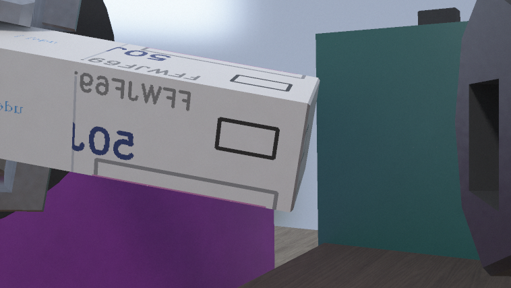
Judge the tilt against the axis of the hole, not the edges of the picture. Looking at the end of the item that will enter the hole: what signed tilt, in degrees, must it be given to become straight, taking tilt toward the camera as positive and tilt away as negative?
1.6°
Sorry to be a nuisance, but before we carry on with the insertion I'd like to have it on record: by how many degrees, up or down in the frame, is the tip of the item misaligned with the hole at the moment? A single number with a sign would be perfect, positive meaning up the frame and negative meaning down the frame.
-10.1°
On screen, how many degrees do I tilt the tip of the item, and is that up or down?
10.1°, up
